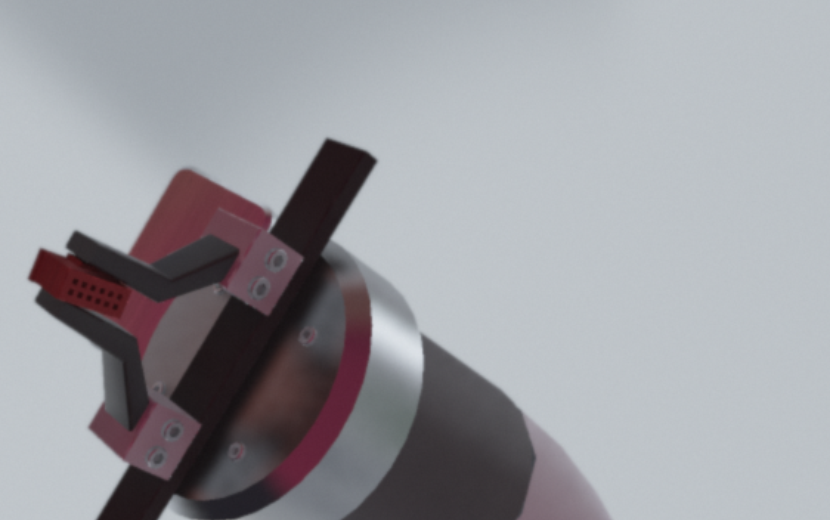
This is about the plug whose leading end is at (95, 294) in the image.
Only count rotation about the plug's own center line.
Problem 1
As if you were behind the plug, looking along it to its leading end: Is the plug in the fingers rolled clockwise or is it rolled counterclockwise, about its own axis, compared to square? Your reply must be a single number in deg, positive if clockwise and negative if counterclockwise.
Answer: 9
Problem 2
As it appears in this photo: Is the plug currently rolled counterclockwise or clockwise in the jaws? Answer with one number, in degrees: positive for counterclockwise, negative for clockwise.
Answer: 9
